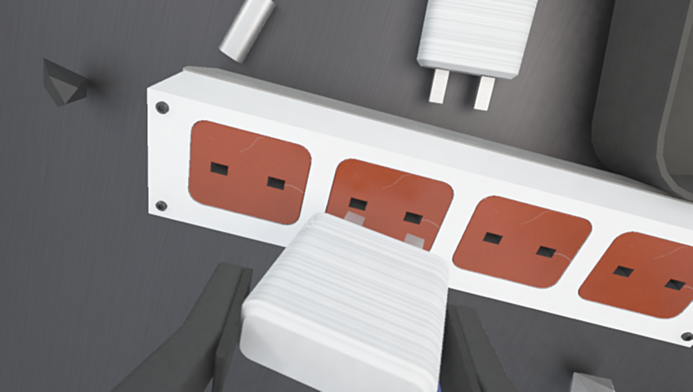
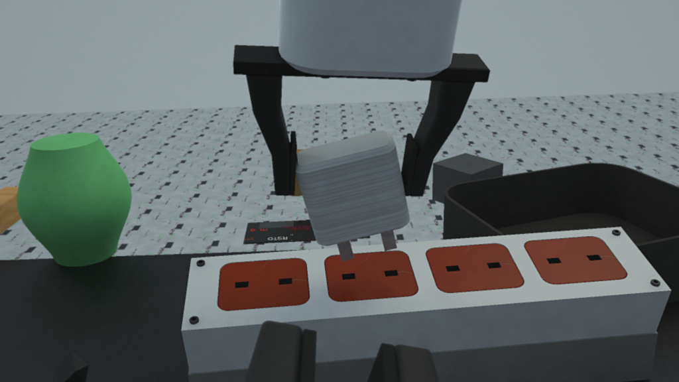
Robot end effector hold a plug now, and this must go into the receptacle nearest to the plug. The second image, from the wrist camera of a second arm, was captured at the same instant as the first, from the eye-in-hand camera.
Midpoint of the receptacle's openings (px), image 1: (385, 211)
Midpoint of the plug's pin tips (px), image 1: (384, 229)
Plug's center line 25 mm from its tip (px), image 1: (367, 270)
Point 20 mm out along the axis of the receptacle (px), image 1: (385, 241)
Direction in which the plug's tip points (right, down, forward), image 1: [0.28, -0.42, 0.86]
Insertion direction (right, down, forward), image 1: [0.08, -0.48, 0.87]
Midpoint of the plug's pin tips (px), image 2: (369, 252)
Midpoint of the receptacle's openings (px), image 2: (370, 274)
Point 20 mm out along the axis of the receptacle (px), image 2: (370, 244)
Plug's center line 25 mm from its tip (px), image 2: (359, 213)
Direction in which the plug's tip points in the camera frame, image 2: [0.22, 0.80, 0.56]
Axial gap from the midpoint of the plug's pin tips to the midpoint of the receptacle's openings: 13.8 mm
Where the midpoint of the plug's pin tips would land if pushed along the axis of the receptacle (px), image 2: (368, 273)
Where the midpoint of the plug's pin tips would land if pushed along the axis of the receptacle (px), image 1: (384, 209)
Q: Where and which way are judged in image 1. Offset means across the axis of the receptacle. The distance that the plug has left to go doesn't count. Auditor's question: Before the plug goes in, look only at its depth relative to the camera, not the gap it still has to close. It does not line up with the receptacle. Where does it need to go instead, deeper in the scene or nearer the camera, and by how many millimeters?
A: Deeper in the scene, 0.9 mm
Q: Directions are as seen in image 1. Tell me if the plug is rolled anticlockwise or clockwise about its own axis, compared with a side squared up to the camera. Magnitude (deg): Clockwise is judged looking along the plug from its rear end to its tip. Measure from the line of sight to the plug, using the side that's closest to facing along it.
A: 2 deg anticlockwise
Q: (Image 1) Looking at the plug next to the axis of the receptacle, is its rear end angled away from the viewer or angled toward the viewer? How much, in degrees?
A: 3 deg toward
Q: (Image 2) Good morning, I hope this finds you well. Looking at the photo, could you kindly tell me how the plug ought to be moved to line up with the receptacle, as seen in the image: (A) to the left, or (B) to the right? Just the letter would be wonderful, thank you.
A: B
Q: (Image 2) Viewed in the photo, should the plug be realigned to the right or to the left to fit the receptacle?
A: Right
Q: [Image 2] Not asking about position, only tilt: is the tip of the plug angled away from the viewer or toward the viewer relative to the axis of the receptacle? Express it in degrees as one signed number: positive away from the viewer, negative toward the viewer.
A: +2
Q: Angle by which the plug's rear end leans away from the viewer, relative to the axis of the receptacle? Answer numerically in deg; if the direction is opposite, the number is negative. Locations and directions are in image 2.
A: -2
